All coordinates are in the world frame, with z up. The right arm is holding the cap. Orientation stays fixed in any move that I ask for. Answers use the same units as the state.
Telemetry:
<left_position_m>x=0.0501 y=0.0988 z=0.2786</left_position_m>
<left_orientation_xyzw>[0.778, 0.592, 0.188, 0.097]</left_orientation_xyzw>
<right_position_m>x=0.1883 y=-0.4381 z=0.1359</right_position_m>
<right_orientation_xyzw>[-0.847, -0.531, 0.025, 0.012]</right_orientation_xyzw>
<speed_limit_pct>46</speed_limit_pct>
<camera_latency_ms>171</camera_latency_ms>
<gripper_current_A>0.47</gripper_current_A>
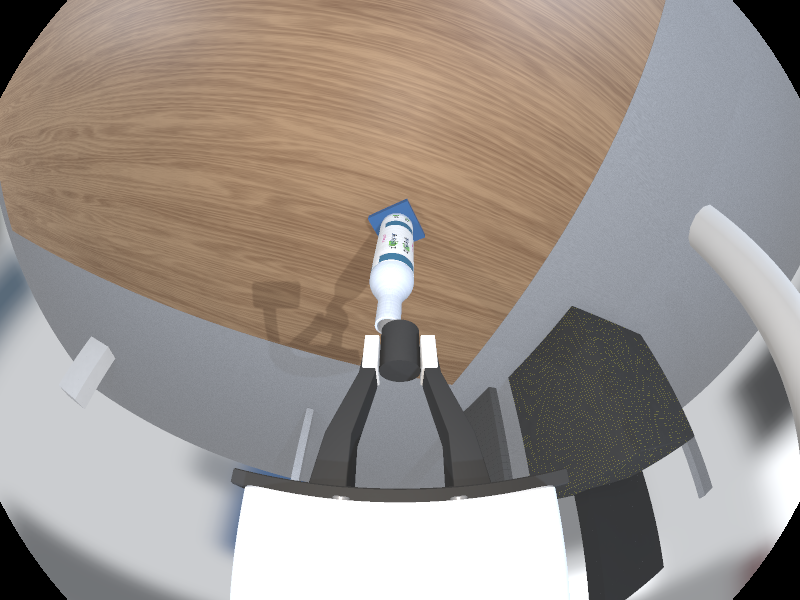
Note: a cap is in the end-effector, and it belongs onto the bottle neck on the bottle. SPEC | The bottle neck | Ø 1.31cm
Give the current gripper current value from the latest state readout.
0.47 A

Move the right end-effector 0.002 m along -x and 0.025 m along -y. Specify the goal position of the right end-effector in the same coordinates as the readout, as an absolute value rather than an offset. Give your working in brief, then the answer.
Now at x=0.1883 y=-0.4381 z=0.1359
Move by x=-0.0020 y=-0.0250 z=0.0000
x: 0.1883 - 0.0020 = 0.1863
y: -0.4381 - 0.0250 = -0.4631
z: 0.1359 + 0.0000 = 0.1359
Final answer: x=0.1863 y=-0.4631 z=0.1359

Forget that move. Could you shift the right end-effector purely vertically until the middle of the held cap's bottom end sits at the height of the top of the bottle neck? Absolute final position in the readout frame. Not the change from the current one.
x=0.1883 y=-0.4381 z=0.1340
